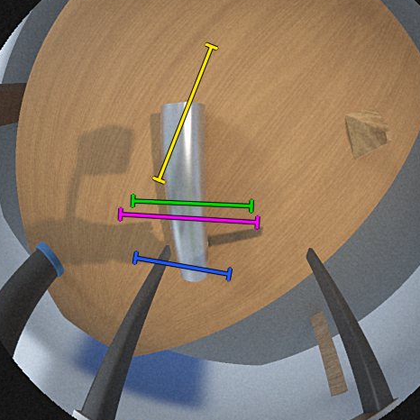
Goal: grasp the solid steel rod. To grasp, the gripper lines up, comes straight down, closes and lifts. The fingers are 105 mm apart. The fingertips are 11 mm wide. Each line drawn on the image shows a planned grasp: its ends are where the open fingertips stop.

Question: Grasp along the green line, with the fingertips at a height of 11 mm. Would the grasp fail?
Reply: No.
